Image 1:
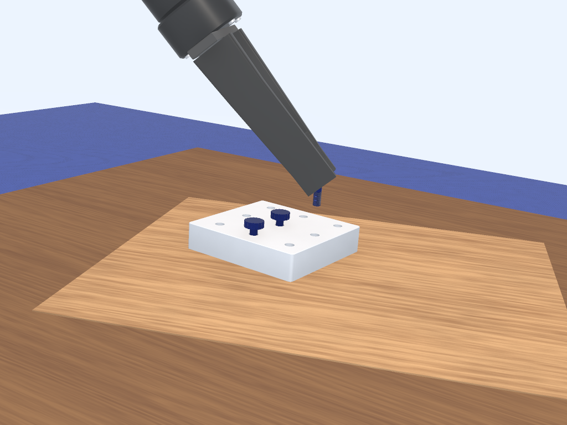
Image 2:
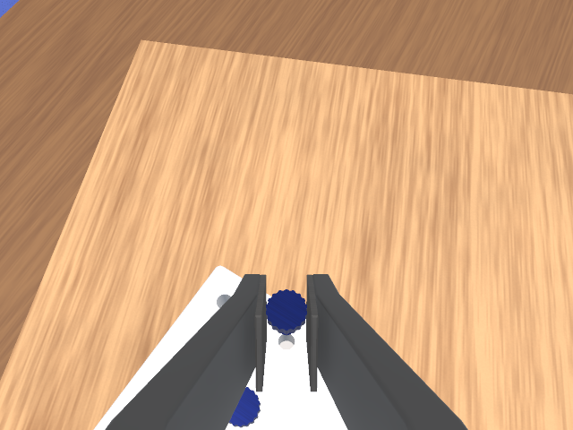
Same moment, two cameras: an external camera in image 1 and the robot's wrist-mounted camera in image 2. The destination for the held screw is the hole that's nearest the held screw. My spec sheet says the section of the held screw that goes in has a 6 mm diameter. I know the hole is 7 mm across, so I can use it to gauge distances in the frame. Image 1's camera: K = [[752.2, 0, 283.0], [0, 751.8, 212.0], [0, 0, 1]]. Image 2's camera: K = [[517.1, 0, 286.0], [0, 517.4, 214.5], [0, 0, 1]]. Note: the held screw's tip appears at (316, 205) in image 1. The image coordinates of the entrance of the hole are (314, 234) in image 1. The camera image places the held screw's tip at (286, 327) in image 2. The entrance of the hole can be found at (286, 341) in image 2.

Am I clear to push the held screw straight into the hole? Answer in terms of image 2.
Yes. It's lined up and straight, so guide it straight in.
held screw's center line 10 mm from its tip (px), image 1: (317, 191)
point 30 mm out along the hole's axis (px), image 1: (318, 195)
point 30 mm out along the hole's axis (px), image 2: (286, 320)
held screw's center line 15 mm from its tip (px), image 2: (286, 316)
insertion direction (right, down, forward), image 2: [0.00, 0.47, 0.88]
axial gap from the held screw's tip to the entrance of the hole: 22 mm
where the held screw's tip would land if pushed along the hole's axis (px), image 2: (286, 342)
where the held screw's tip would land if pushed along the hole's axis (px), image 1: (314, 234)
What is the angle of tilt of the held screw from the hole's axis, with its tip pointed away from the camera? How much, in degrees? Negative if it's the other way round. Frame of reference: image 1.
0
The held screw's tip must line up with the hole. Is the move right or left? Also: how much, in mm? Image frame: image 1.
0 mm
